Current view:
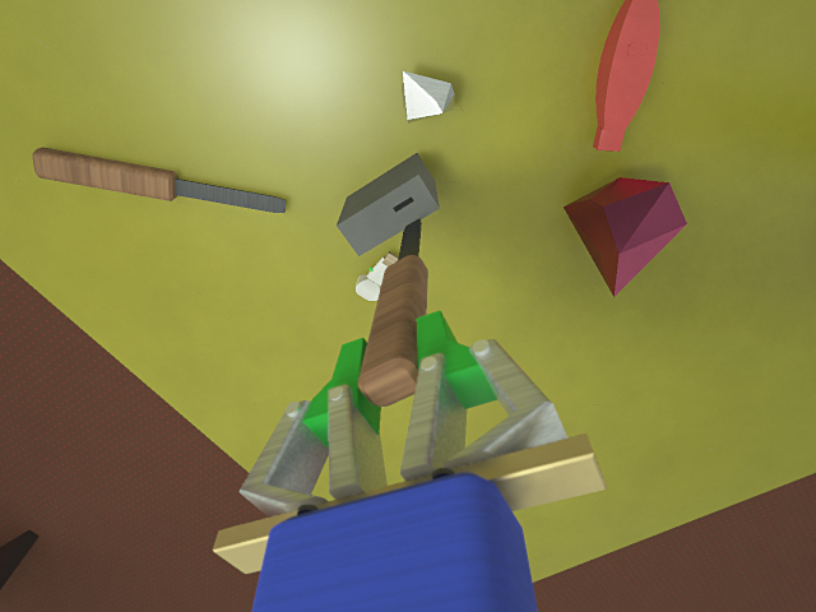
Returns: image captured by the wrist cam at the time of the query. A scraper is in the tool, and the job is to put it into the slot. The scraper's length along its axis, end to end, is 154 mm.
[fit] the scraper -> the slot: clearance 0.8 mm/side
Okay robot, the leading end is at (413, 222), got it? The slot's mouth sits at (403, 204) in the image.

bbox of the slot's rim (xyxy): [392, 196, 414, 212]
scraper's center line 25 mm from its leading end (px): (411, 237)
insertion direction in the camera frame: [0.00, -0.48, 0.88]
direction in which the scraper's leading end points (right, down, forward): [0.05, -0.45, 0.89]
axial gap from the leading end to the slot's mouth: 4 mm
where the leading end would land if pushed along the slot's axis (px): (413, 220)
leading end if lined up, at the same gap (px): (403, 206)

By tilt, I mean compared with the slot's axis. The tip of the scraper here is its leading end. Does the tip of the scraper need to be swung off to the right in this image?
No.

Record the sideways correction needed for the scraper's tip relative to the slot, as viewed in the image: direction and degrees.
Left, 3°

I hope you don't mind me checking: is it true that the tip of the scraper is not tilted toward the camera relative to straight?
Yes

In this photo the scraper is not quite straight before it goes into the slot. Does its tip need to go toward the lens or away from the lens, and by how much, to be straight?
Toward the lens, 2°

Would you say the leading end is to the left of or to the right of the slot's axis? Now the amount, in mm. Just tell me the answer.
5 mm right

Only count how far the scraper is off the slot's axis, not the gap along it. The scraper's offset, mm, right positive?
5 mm

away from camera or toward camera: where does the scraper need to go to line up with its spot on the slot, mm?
toward camera, 9 mm

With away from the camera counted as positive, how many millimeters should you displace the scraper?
-9 mm
